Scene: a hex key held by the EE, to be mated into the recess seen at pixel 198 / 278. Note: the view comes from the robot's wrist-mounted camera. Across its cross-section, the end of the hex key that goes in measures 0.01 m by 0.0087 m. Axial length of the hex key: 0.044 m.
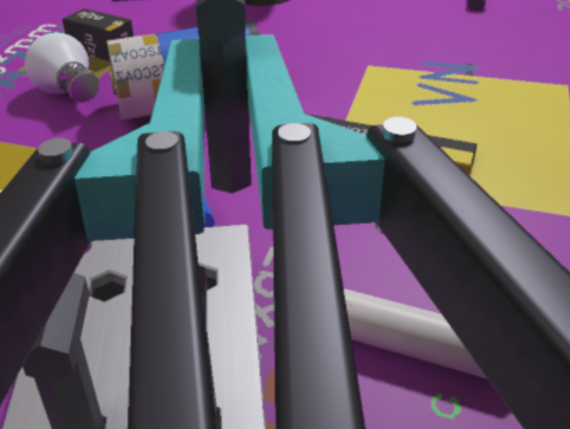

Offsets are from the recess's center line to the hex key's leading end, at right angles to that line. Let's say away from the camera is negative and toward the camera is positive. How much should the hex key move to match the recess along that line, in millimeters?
-11.8 mm
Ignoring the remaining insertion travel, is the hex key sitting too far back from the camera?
No.
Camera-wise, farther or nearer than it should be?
Nearer
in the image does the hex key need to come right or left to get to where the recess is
left
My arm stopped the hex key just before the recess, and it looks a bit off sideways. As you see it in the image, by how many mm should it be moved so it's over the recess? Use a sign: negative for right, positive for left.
+10.0 mm
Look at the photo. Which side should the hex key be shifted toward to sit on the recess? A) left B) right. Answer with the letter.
A
